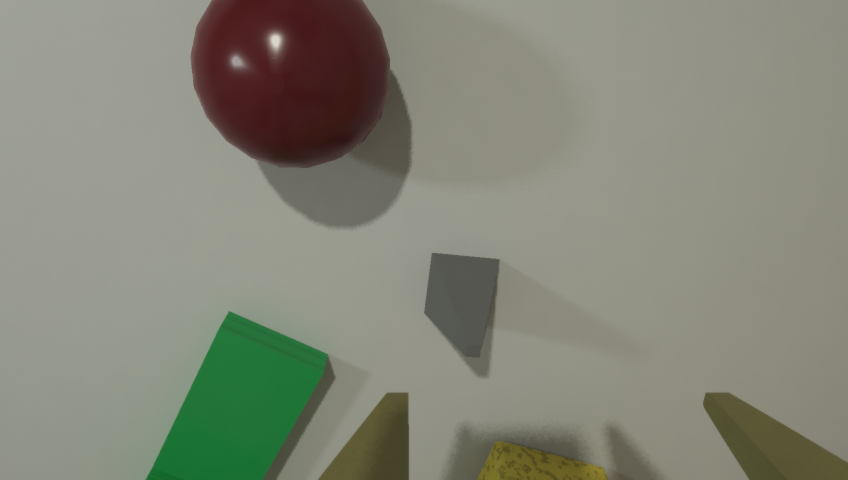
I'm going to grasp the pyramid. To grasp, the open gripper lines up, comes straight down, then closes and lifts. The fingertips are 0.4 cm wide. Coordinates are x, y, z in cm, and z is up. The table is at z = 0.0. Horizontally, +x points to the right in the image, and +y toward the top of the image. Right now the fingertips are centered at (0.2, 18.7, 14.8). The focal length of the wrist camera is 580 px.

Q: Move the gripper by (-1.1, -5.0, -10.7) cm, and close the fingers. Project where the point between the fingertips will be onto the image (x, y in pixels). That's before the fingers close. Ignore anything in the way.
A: (463, 339)

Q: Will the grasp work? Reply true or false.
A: true

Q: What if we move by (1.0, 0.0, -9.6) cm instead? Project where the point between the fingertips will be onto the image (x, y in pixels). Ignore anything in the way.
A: (523, 243)

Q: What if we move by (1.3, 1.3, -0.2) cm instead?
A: (616, 343)
